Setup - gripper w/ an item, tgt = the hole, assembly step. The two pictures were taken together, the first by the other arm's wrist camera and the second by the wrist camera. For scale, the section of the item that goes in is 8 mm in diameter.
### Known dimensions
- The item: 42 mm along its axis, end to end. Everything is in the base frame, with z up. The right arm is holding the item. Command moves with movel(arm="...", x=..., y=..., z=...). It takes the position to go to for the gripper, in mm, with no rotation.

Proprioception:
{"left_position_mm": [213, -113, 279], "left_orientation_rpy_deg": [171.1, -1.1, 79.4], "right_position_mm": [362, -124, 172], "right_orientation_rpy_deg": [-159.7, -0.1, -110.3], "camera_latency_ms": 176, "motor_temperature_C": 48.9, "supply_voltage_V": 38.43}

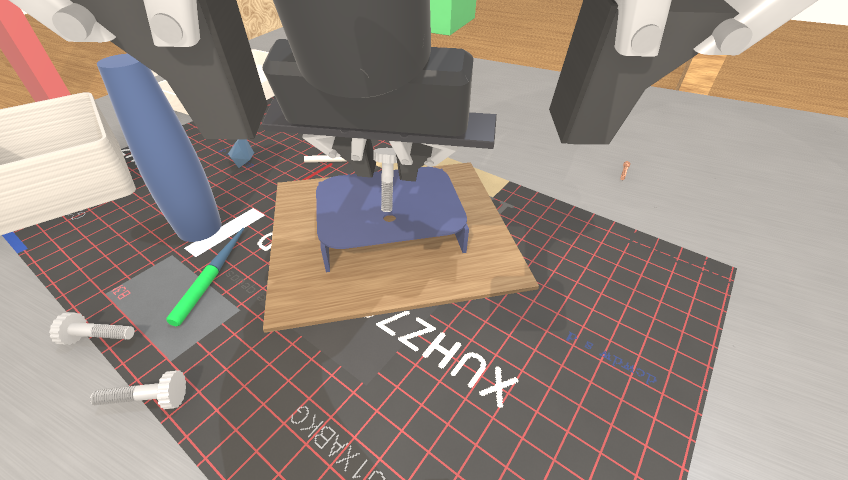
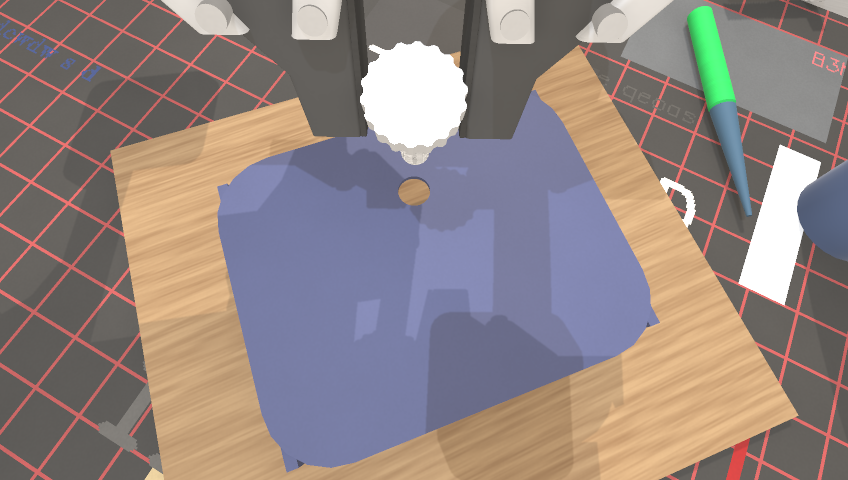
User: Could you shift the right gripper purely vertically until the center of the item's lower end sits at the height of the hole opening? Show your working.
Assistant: Now at [362, -124, 172]
Move by [0, 0, -12]
x: 362 + 0 = 362
y: -124 + 0 = -124
z: 172 - 12 = 160
So: movel(arm="right", x=362, y=-124, z=160)
